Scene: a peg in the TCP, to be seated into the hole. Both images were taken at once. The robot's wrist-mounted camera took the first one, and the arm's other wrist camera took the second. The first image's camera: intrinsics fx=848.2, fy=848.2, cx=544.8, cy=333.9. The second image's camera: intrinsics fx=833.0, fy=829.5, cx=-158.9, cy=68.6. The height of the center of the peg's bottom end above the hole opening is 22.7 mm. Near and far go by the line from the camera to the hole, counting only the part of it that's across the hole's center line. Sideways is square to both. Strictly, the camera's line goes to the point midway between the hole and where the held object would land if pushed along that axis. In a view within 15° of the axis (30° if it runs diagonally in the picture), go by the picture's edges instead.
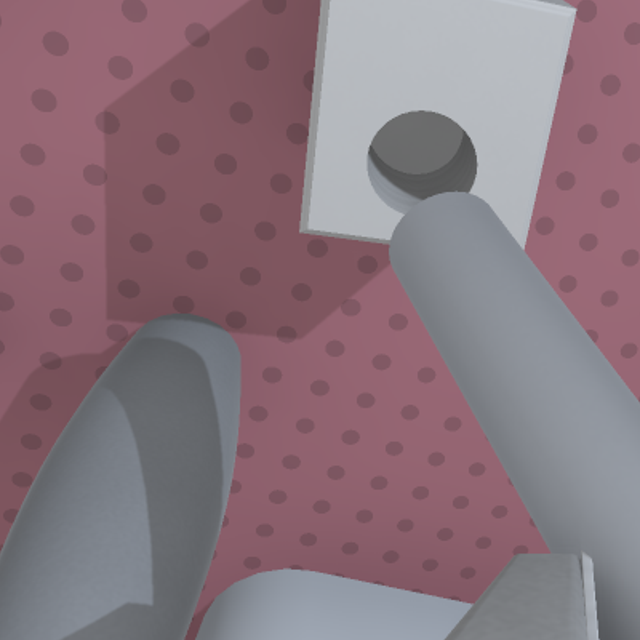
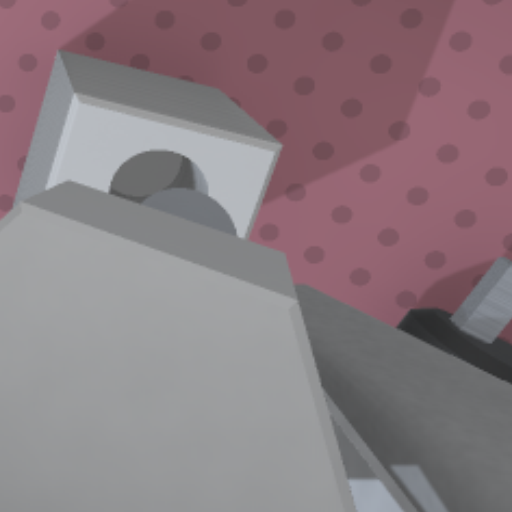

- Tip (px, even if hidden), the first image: [439, 234]
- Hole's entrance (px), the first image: [422, 165]
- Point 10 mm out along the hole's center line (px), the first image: [426, 187]
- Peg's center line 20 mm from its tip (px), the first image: [502, 331]
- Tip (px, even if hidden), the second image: [182, 236]
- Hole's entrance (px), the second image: [158, 195]
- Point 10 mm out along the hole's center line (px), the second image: [169, 216]
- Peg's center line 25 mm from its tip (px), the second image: [168, 268]
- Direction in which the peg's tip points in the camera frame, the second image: [0.43, 0.03, 0.90]
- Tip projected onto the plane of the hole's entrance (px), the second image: [154, 184]
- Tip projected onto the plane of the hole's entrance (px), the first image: [428, 178]

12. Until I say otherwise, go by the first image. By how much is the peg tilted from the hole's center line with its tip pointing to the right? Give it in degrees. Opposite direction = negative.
-13.9

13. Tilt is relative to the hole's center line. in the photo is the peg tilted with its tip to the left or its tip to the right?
left

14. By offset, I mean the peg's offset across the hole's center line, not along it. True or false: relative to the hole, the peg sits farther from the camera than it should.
True

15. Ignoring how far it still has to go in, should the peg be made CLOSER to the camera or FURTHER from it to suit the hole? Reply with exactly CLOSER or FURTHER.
CLOSER

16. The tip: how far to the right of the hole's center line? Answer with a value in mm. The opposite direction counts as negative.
0.5

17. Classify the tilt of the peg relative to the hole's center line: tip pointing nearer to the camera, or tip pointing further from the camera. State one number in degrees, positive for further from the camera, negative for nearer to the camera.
-14.6

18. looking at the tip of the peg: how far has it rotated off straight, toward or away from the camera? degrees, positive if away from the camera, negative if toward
-14.6°
